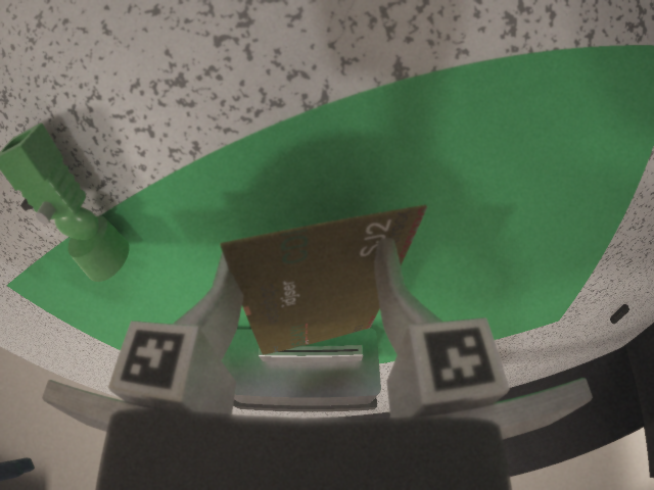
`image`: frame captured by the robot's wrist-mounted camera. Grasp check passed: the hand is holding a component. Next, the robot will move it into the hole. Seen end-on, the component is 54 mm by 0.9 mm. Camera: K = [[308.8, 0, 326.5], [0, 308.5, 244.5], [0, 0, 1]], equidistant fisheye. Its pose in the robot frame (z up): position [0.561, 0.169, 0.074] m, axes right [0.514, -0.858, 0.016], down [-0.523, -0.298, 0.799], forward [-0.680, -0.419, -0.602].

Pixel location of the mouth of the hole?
(310, 351)
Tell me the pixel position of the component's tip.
(317, 341)
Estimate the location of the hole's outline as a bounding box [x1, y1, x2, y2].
[264, 348, 356, 351]
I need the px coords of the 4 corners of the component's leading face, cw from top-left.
(265, 352), (367, 327), (367, 328), (265, 354)
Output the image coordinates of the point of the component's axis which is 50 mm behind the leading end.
(323, 292)
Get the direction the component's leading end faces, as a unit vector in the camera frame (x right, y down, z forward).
[-0.07, 0.60, 0.80]
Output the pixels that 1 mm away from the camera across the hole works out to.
1.6
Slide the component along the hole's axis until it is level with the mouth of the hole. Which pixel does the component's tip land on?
(319, 357)
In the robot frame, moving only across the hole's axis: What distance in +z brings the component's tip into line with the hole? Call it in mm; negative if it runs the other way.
-4.0
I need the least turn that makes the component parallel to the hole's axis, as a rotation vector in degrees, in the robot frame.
[0, 0, 5]
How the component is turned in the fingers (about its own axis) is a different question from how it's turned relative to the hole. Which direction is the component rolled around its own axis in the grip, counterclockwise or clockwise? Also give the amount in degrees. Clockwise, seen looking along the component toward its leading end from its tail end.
counterclockwise, 16 degrees
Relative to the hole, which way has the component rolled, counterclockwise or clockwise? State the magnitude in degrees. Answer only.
counterclockwise, 16 degrees
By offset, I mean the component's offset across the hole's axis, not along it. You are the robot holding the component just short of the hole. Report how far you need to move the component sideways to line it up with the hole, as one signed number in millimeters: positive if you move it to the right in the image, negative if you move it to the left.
-4.6 mm
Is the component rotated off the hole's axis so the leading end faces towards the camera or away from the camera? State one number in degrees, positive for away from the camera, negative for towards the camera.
1
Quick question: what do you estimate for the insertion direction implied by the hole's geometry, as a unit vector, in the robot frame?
[-0.85, -0.53, 0.00]
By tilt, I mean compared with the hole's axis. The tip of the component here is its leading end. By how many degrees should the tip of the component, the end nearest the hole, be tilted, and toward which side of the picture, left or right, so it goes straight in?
5° to the right
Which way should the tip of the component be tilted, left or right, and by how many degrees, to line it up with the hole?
Right, 5 degrees
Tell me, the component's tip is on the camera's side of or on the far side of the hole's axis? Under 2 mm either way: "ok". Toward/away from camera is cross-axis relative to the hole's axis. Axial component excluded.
camera's side
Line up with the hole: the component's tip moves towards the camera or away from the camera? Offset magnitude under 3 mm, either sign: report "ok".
away
